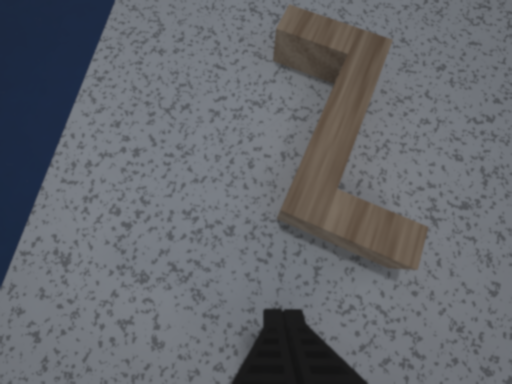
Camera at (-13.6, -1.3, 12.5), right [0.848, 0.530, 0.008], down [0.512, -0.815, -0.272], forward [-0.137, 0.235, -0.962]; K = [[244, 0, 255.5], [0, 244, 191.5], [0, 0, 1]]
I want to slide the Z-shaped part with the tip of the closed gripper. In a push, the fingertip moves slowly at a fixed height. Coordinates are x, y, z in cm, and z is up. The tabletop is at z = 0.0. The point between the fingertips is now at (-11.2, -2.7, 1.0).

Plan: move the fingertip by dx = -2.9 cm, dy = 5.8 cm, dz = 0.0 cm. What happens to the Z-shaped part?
It slides, and turns clockwise by about 5° (seen from above).
